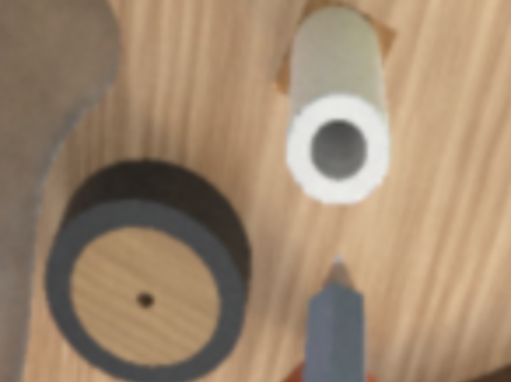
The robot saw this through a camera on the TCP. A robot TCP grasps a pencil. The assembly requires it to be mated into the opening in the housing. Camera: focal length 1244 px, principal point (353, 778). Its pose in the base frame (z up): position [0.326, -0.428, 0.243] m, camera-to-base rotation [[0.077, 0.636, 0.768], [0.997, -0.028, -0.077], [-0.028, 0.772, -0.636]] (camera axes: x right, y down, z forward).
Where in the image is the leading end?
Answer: (339, 257)
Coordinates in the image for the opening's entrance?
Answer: (338, 150)
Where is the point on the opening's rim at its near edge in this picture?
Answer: (337, 118)
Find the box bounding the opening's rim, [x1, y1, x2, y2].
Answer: [309, 118, 368, 181]
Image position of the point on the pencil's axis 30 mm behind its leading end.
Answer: (336, 352)
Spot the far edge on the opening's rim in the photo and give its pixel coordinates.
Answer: (339, 181)
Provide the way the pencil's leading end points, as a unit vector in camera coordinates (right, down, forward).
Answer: [0.00, -0.69, 0.72]
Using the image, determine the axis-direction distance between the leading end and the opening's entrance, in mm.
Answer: 28.0 mm
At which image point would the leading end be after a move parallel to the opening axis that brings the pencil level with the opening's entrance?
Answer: (337, 184)
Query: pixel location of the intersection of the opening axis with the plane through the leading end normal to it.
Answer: (340, 221)
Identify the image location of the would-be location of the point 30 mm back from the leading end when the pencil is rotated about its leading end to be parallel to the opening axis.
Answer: (341, 357)
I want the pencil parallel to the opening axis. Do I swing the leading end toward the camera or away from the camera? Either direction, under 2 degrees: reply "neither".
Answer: neither
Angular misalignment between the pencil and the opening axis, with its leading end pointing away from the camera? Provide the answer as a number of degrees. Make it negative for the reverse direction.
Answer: 1
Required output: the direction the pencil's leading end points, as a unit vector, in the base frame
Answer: [0.12, -0.03, -0.99]
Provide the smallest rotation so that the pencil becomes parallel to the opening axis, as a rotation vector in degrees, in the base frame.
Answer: [-1, 1, 0]
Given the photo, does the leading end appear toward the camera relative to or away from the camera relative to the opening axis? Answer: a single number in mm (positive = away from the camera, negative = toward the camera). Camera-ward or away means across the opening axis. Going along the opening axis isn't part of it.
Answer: 4.9
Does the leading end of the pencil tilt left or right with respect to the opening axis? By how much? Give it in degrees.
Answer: right, 1 degree
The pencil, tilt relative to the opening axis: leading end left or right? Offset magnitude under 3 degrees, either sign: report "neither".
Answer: neither
